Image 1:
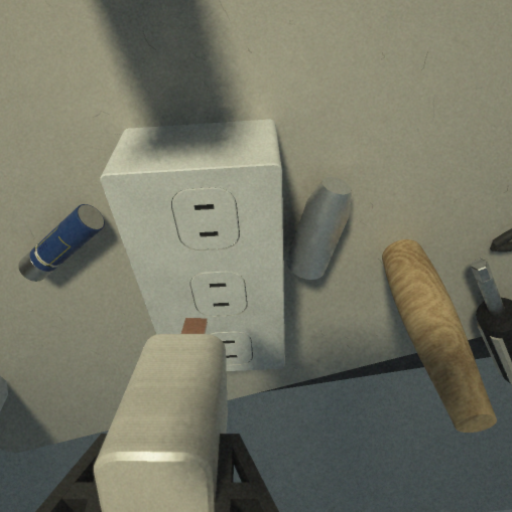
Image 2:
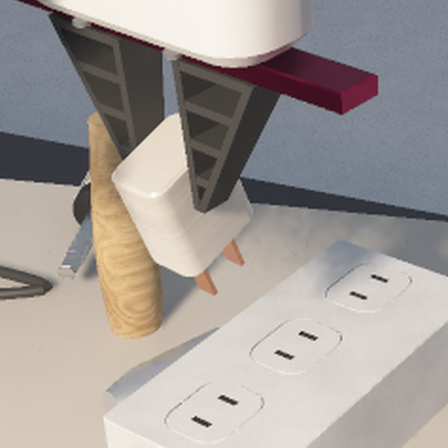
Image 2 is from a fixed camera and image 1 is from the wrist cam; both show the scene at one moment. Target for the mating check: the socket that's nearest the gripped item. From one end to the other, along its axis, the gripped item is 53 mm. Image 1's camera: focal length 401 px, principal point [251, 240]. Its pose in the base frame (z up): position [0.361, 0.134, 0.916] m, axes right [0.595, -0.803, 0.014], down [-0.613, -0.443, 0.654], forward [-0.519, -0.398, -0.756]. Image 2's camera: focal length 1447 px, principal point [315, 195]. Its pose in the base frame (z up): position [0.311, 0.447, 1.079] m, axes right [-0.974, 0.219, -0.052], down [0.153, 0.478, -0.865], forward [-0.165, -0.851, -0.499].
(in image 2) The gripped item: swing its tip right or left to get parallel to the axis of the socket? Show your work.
Tip at [222, 276]
50 mm back along its center line: [168, 161]
If it were straight, that would be at [207, 127]
The difference has a component of 42.3 px left
At about 3.62 px/mm, that's 42.3 / 3.62 = 11.7 mm
Its back end leans asin(11.7 / 50) = 14° that way, so its tip points right
=> left
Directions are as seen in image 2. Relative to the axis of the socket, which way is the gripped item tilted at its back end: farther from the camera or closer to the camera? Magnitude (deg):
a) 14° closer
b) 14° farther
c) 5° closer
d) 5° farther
a
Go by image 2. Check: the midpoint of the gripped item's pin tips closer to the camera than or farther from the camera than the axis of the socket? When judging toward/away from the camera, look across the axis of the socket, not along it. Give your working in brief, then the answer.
Image 2: tip at [222, 276], socket at [215, 410]
Image 1: tip at [197, 337], socket at [206, 221]
Let g be the gap along the axis, d the offset away from image 2's camera, and s the offset to the right in image 2
s ≈ 6.6 mm
In image 2 it looks 39.3 mm out along the axis: 0.79 g + 0.62 d - 0.01 s = 39.3
In image 1 it looks 1.4 mm across the axis (right is positive): 0.84 d - 0.54 s = 1.4
Solving: g = 45.2 mm, d = 5.9 mm
=> farther
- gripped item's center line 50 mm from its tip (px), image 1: [161, 499]
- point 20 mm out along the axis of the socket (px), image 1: [202, 258]
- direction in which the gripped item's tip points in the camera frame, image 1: [0.01, -0.36, 0.93]
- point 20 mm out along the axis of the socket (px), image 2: [209, 358]
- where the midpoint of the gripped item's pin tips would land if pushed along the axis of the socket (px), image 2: [234, 396]
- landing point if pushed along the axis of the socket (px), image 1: [208, 239]
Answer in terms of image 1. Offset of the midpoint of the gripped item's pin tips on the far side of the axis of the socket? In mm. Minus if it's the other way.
8.7
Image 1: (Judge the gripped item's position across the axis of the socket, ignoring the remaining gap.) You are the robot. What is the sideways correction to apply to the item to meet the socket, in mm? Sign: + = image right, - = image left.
-1.3 mm
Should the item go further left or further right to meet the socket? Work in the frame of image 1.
left
